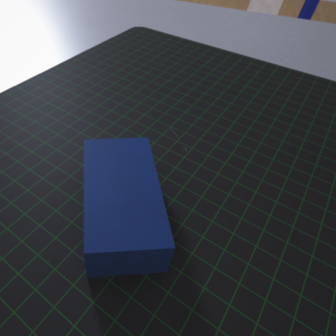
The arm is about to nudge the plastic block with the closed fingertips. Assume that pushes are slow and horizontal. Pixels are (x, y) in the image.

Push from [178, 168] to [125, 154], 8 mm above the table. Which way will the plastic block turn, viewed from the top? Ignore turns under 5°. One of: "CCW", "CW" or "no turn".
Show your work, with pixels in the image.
In the image, it goes mostly left.
The center of mass is at [121, 199]. Projected to the push's height, it's at [120, 205].
The push's line passes above the center of mass.
Pushing left, above the center of mass, turns it counterclockwise.
Answer: CCW
